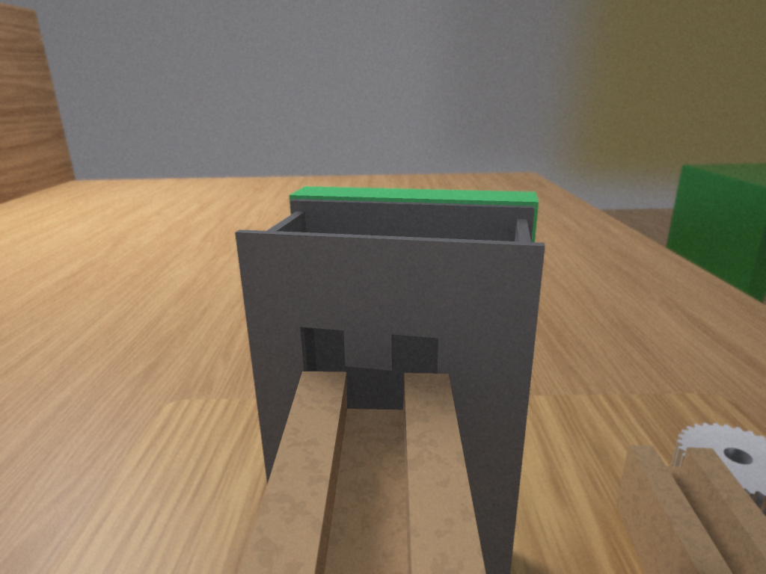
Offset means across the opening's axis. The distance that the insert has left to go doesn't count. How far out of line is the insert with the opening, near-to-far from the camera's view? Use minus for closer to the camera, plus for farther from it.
+3.3 mm
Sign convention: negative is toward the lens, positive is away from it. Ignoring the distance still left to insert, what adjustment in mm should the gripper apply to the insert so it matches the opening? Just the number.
-3.3
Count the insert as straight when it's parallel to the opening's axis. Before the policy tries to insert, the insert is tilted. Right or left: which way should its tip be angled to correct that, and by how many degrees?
Right, 10.4 degrees
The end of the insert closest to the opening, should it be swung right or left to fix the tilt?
It should be swung right.
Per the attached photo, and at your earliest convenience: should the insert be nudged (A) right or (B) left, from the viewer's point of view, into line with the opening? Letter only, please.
B
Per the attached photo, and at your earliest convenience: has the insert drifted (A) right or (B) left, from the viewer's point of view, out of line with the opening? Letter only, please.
A
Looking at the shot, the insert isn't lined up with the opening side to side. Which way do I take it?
Left
